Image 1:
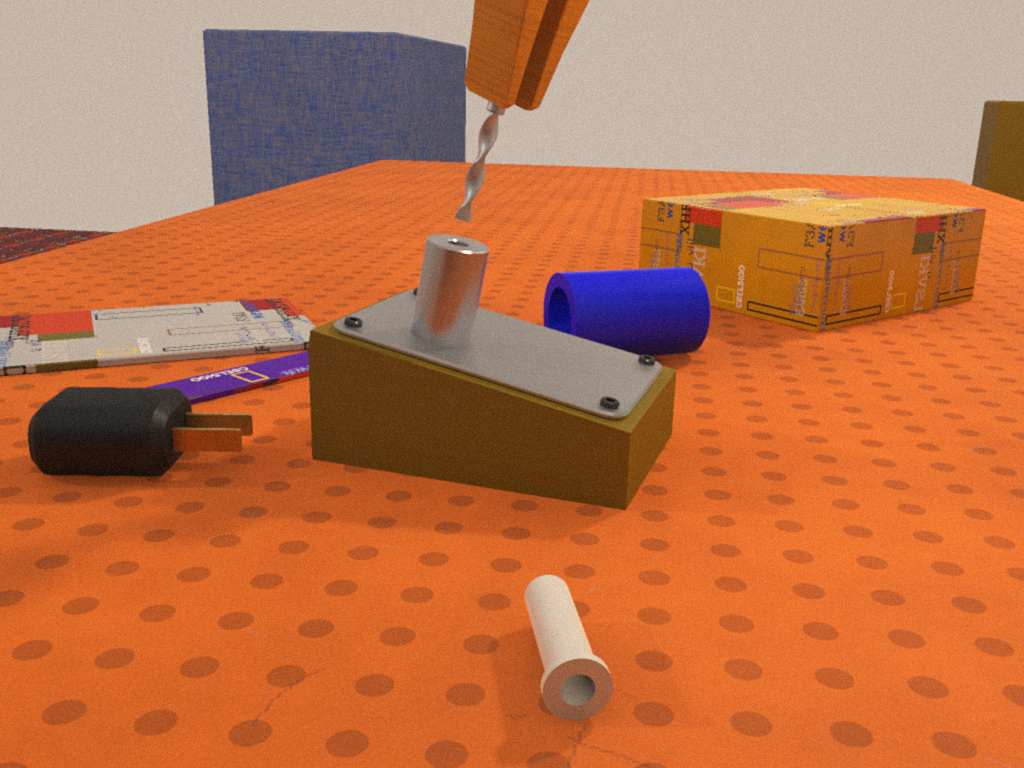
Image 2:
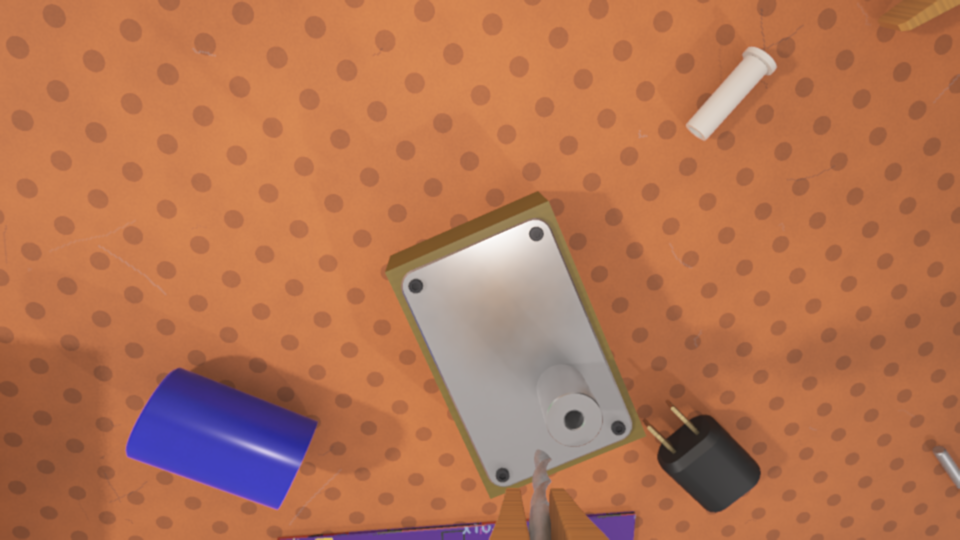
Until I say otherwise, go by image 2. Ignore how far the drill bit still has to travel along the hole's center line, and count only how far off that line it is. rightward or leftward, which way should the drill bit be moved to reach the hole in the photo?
rightward
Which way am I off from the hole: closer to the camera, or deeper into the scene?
Deeper into the scene.
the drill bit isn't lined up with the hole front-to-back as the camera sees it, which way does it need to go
forward, toward the camera
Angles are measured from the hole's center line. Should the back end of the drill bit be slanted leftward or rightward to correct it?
It should be slanted rightward.
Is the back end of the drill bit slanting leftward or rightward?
It slants leftward.
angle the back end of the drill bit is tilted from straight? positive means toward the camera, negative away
+4°
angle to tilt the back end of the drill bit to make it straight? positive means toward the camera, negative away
-4°
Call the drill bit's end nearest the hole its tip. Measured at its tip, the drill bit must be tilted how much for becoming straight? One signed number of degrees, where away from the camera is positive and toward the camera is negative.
-4°
